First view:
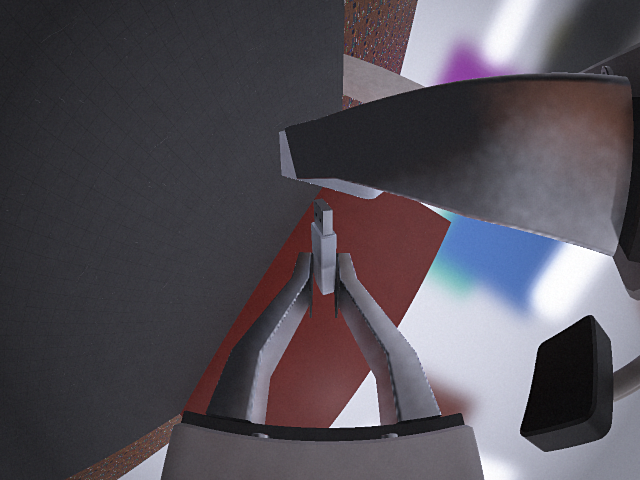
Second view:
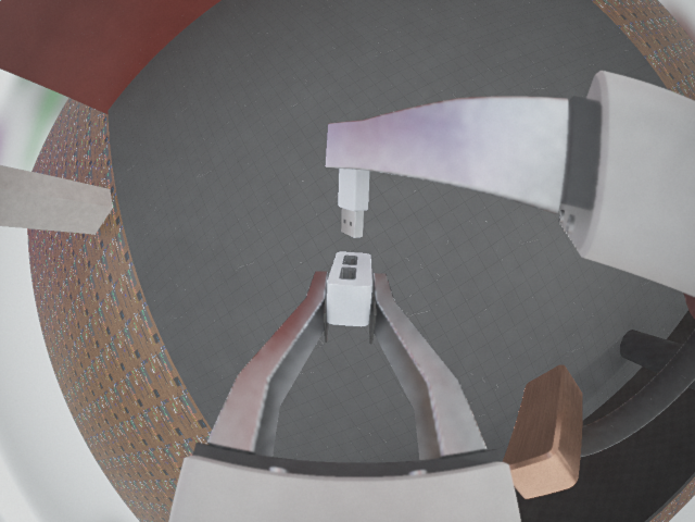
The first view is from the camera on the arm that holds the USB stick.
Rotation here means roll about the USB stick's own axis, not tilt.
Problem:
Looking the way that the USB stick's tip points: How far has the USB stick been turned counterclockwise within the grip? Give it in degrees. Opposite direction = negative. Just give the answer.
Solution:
-21
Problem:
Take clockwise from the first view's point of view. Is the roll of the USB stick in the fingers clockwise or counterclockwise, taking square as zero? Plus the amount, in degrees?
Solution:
counterclockwise, 21°
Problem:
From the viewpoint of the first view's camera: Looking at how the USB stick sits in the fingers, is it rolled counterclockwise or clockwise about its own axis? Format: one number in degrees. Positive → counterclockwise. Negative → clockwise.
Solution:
21
